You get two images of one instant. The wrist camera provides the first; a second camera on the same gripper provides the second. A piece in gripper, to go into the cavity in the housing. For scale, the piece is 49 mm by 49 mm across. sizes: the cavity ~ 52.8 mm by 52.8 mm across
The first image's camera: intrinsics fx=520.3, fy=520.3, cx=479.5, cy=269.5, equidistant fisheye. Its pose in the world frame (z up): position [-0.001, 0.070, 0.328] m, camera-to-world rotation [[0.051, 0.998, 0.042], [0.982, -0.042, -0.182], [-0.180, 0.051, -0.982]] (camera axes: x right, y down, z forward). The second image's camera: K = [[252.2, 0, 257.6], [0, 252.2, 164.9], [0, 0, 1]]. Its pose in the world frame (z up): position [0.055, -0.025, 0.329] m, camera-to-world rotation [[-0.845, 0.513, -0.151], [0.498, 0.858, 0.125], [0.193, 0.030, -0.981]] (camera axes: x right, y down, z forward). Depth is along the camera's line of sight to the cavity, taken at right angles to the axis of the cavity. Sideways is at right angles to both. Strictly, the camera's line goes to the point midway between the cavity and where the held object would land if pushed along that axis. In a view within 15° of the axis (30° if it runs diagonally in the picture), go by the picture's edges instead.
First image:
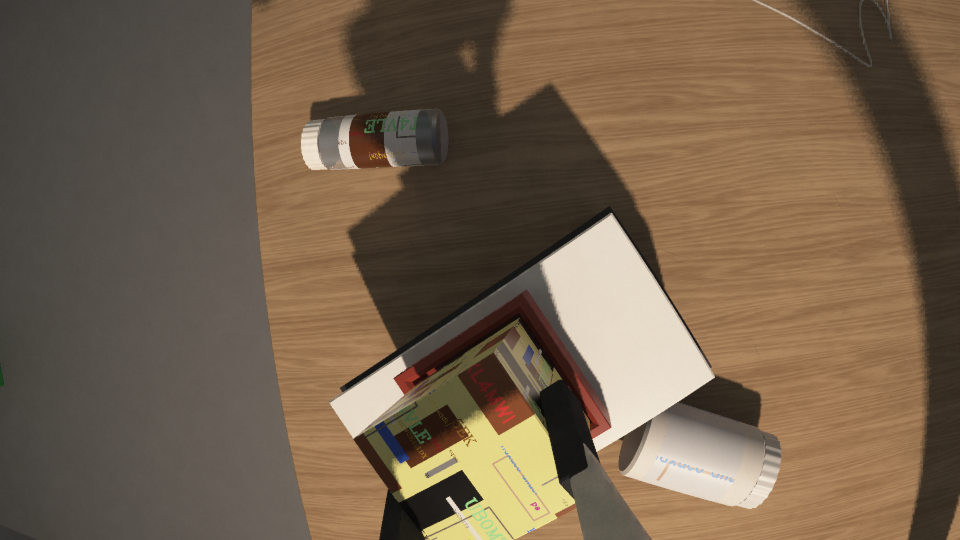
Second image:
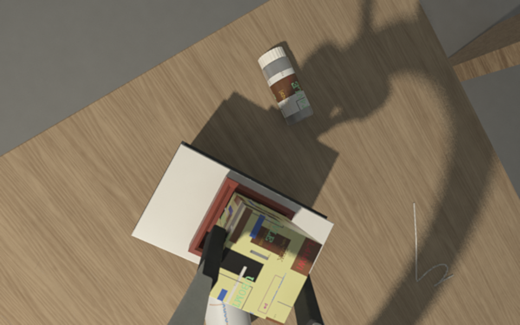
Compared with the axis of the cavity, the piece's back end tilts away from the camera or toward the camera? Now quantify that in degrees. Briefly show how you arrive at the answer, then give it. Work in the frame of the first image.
Leading end at (503, 401)
50 mm back along its center line: (480, 449)
If it were straight, that would be at (480, 450)
The difference has a component of 0.3 px toward the camera
At about 2.96 px/mm, that's 0.3 / 2.96 = 0.1 mm
Its back end leans asin(0.1 / 50) = 0° that way
=> 0°

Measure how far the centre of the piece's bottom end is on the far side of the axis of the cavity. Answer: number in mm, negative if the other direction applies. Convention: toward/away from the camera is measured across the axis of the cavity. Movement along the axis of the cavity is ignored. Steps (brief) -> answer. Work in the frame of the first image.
The first image: leading end at (503, 401), cavity at (500, 404)
The second image: leading end at (246, 232), cavity at (244, 231)
Let g be the gap along the axis, d the offset away from the first image's camera, and s the offset to the right in the first image
s ≈ 0.7 mm
In the first image it looks -1.6 mm out along the axis: 0.33 g + 0.94 d = -1.6
In the second image it looks 1.3 mm out along the axis: 0.31 g - 0.34 d + 0.89 s = 1.3
Solving: g = 0.2 mm, d = -1.8 mm
=> -1.8

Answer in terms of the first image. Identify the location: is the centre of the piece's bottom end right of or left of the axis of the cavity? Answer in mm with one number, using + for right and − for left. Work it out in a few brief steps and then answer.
Leading end at (503, 401), cavity at (500, 404)
Gap along the axis ≈ 0.2 mm
Pushed straight in, it lands at (503, 401)
Its miss has a component of 1.7 px right
Scale that way ≈ 2.53 px/mm
Offset = 1.7 / 2.53 = 0.7 mm
=> 0.7

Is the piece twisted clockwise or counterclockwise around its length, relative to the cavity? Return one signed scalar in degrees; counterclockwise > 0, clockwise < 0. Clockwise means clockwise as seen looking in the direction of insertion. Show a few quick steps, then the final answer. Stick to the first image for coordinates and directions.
Across its leading end, its midline runs from (468, 350) to (537, 450)
Matched to the cavity, that would run from (468, 350) to (537, 450)
So it's rolled about 0°
=> 0
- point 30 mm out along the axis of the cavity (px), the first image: (487, 430)
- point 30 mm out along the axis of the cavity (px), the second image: (250, 244)
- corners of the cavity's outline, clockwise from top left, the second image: (230, 186), (287, 215), (257, 274), (197, 248)
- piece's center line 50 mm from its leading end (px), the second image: (258, 256)
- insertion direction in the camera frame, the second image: [-0.19, -0.03, 0.98]
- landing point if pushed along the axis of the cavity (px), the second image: (246, 231)
